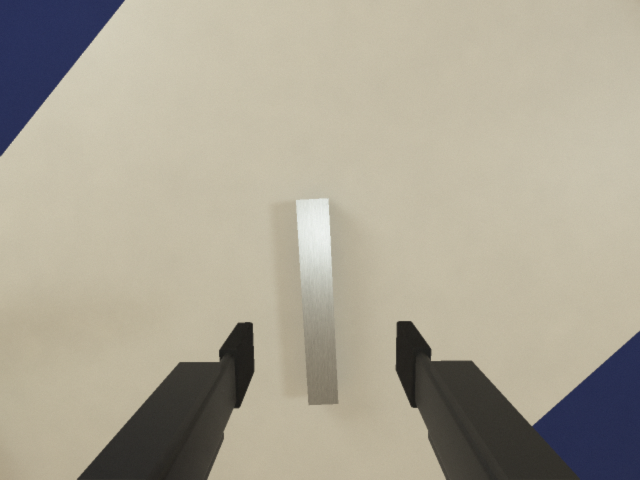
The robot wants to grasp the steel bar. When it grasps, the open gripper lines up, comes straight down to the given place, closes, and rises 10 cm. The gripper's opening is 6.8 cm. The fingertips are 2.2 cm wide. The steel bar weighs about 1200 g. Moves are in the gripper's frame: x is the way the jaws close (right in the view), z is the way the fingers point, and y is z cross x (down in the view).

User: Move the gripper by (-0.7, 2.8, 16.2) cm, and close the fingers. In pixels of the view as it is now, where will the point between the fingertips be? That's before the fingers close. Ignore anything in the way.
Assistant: (317, 300)

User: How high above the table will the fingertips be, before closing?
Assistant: 1.6 cm

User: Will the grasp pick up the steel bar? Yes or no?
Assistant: Yes
